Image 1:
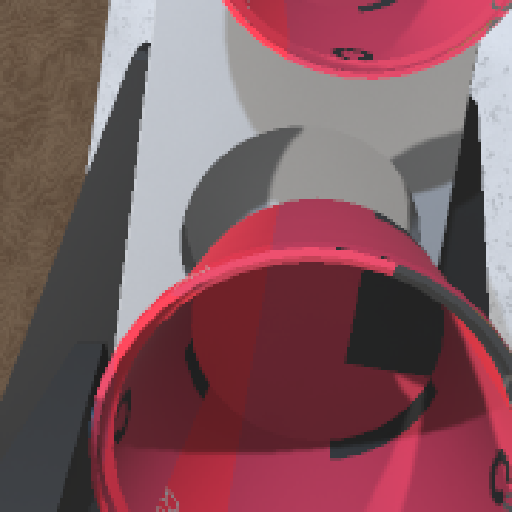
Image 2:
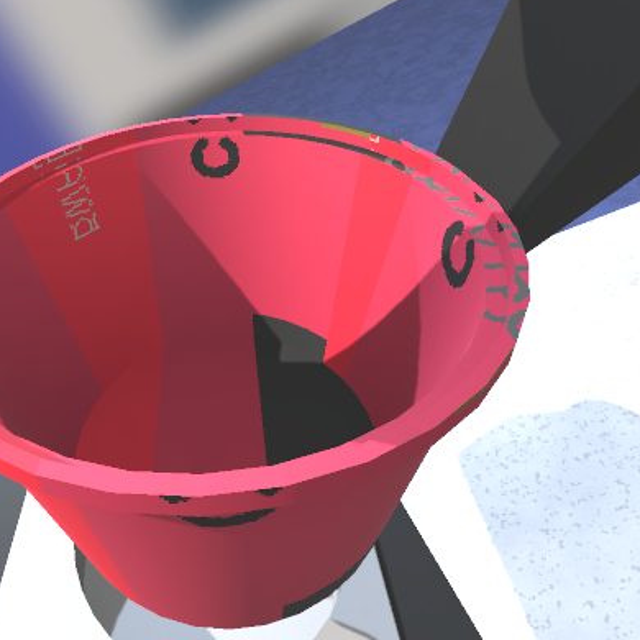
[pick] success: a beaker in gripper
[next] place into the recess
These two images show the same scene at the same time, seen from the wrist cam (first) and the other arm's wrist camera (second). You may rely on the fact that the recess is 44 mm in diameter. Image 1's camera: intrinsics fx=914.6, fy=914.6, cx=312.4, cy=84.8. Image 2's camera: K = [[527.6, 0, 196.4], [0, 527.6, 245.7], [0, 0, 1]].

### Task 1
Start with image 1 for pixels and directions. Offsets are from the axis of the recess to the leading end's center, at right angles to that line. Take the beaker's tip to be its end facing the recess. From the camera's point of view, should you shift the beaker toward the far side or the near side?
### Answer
The near side
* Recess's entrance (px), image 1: [301, 242]
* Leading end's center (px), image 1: [317, 324]
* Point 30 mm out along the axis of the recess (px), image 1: [315, 315]
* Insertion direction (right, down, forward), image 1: [-0.08, -0.19, 0.98]
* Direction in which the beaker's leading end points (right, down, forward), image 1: [0.02, -0.20, 0.98]
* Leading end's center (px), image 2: [224, 446]
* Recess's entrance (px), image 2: [209, 517]
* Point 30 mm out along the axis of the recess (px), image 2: [214, 393]
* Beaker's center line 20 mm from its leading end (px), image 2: [213, 338]
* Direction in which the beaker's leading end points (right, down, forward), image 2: [0.09, 0.82, 0.57]
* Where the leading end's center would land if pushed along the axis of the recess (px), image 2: [218, 542]
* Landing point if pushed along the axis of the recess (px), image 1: [305, 264]
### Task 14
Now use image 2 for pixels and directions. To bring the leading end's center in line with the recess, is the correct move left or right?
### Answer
Left
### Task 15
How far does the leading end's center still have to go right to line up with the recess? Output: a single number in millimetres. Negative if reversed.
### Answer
-1.7
